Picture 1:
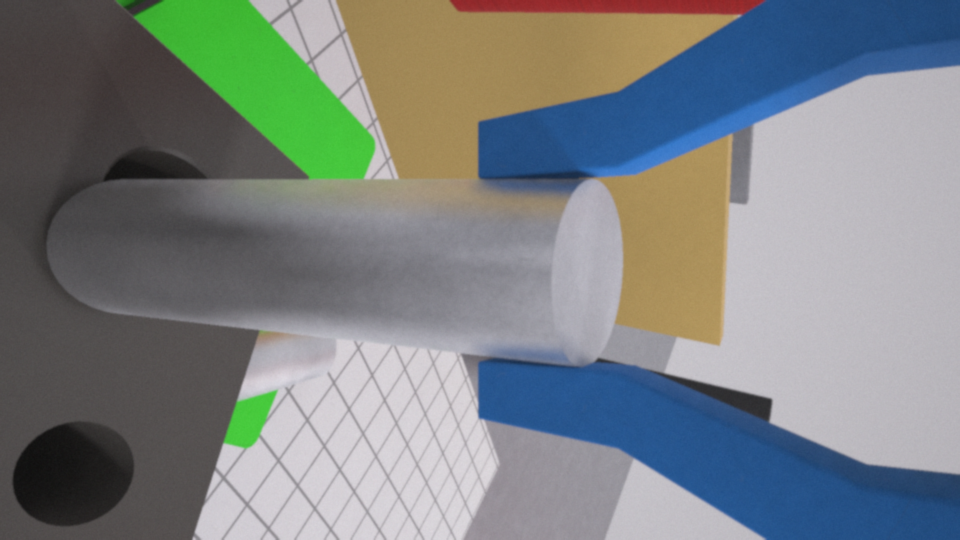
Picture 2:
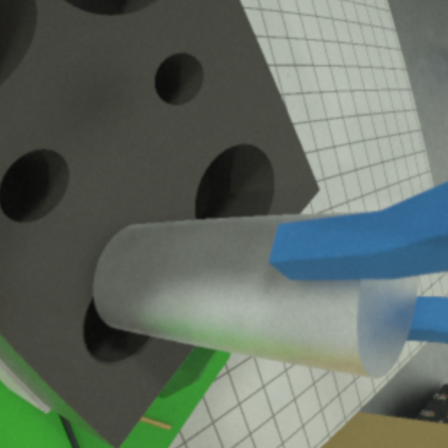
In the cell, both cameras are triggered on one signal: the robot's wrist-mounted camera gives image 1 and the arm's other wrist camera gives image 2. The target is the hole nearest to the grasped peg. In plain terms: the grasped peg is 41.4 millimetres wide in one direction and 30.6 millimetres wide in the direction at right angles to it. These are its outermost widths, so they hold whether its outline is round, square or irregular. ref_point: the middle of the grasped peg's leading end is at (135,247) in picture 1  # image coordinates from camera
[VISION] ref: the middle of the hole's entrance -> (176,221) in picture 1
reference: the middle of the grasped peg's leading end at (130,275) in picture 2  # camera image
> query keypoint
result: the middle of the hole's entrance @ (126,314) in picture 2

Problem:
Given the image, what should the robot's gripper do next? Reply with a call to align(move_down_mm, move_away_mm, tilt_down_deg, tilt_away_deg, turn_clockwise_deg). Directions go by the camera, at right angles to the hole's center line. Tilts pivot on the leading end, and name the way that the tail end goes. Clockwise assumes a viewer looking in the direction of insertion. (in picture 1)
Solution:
align(-6.4, 13.8, 0, 1, 23)
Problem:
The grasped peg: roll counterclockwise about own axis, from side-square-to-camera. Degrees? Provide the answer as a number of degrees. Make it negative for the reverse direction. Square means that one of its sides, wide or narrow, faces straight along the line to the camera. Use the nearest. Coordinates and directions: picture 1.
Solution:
+1
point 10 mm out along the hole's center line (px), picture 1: (206,222)
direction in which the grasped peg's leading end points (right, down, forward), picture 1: [-0.91, -0.05, 0.42]
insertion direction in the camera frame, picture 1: [-0.91, -0.04, 0.40]
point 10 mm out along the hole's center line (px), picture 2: (141,317)
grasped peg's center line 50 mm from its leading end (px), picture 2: (219,281)
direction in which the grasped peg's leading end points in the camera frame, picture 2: [-0.82, -0.05, 0.56]
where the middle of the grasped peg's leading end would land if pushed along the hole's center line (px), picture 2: (126,275)
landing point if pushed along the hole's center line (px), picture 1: (127,246)
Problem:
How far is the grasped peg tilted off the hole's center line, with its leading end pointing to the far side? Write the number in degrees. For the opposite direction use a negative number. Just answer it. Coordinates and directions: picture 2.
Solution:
0
